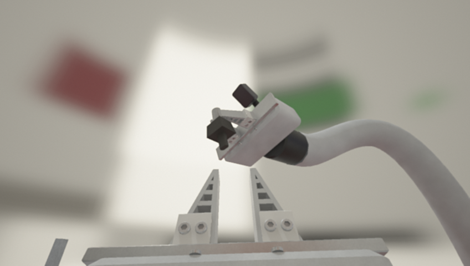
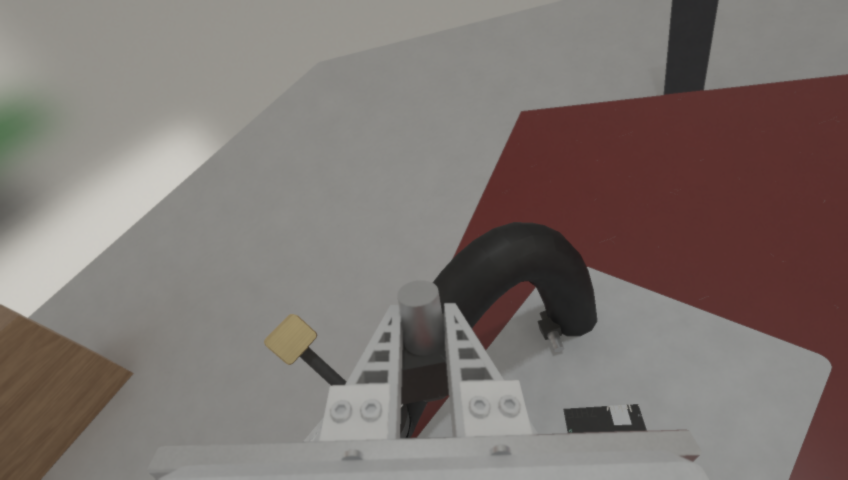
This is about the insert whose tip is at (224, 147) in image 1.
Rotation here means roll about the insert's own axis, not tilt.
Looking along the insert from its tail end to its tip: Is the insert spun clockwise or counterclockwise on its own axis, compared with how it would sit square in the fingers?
counterclockwise
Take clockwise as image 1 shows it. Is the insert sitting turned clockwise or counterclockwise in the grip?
clockwise
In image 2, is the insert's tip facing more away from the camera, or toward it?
away
